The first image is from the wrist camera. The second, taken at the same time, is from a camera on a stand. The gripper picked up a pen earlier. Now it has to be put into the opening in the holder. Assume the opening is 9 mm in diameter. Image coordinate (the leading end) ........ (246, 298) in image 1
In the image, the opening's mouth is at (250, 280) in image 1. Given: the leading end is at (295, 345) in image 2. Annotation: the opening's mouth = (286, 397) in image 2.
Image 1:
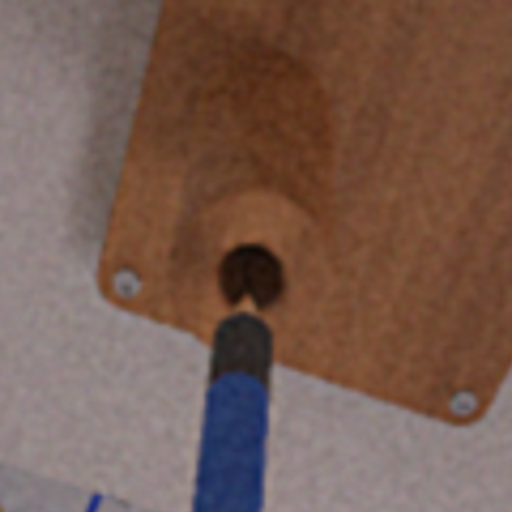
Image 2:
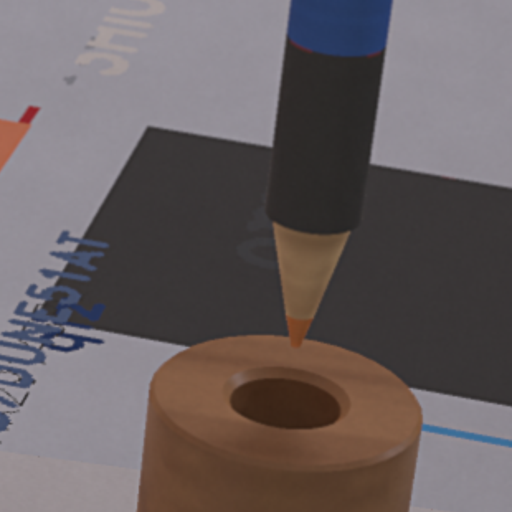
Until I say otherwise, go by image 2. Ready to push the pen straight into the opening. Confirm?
Yes. It's lined up and straight, so guide it straight in.
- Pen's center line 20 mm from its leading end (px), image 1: (239, 376)
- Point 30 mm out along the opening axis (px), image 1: (239, 396)
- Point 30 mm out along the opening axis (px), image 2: (330, 52)
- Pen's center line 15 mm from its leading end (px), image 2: (318, 174)
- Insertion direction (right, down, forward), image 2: [-0.07, 0.88, 0.46]
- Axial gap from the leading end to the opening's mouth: 4.9 mm
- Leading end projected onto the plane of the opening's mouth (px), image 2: (288, 399)
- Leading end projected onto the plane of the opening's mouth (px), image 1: (248, 281)
